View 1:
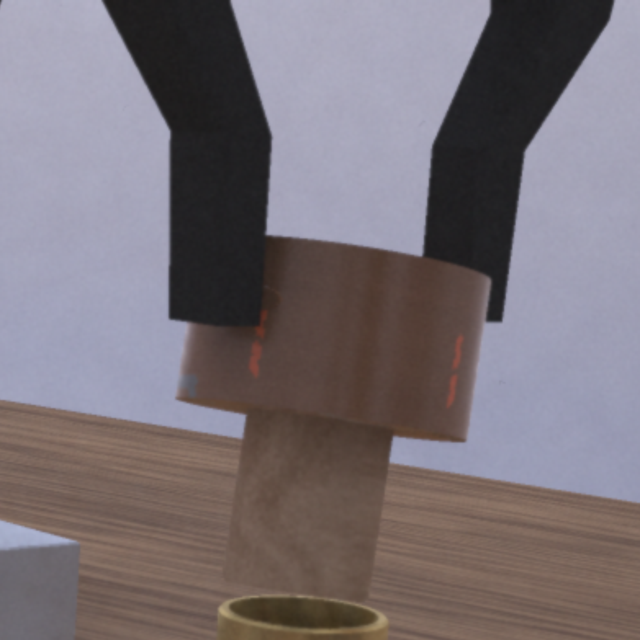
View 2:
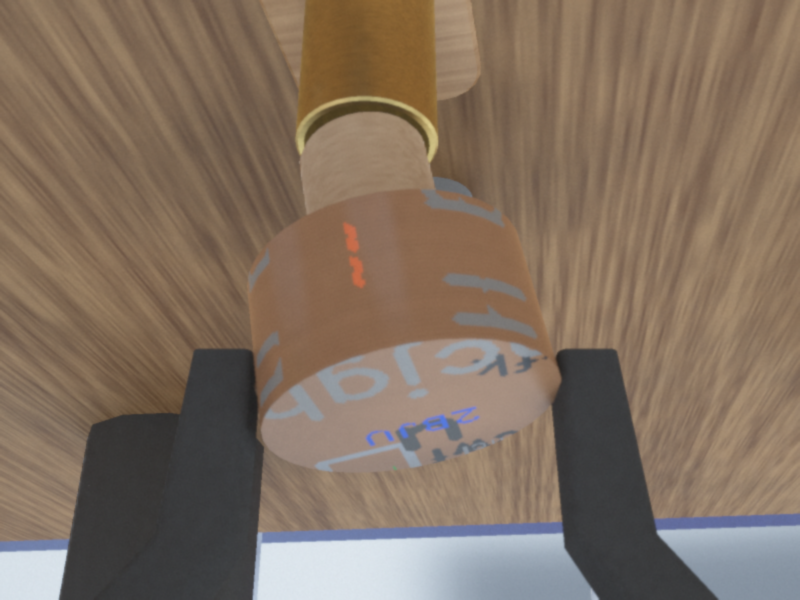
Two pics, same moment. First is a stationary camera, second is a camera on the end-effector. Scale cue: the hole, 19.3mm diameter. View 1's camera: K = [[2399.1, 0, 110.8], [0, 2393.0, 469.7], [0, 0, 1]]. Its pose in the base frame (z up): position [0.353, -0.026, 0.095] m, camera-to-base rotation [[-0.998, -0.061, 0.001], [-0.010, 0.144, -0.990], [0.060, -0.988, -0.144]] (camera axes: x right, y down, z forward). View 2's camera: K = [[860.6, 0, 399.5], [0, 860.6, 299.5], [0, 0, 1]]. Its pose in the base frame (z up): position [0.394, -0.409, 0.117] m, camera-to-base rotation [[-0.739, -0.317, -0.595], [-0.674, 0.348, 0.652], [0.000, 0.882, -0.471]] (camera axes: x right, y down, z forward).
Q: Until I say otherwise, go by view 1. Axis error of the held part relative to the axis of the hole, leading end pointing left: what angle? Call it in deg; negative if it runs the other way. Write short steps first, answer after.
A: Leading end at [294, 591]
30 mm back along its center line: [329, 361]
If it were straight, that would be at [311, 359]
The difference has a component of 18.0 px right
At about 7.88 px/mm, that's 18.0 / 7.88 = 2.3 mm
Its rear end leans asin(2.3 / 30) = 4° that way, so its leading end points left
Answer: 4
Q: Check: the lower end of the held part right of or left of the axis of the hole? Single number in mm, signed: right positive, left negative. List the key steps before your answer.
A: Leading end at [294, 591], hole at [303, 611]
Gap along the axis ≈ 2.5 mm
Pushed straight in, it lands at [292, 610]
Its miss has a component of 10.6 px left
Scale that way ≈ 7.82 px/mm
Offset = 10.6 / 7.82 = 1.4 mm
Answer: -1.4
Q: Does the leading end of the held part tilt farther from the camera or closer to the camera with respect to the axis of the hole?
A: closer
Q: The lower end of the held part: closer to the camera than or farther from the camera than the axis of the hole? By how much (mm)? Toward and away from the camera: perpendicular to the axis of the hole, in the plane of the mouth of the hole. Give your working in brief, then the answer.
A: View 1: leading end at [294, 591], hole at [303, 611]
View 2: leading end at [361, 154], hole at [366, 146]
Let g be the gap along the axis, d the offset away from view 1's camera, and s the offset to the right in view 1
s ≈ -1.4 mm
In view 1 it looks 2.5 mm out along the axis: 0.98 g + 0.2 d = 2.5
In view 2 it looks -0.7 mm across the axis (right is positive): 0.7 d + 0.72 s = -0.7
Solving: g = 2.5 mm, d = 0.4 mm
Answer: farther, 0.4 mm
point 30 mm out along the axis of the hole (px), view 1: [320, 380]
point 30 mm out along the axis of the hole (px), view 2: [362, 321]
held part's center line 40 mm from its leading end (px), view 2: [408, 392]
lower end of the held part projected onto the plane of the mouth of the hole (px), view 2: [362, 141]
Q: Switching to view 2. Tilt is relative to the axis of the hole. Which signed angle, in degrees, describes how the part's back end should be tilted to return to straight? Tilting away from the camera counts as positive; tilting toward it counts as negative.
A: +4°
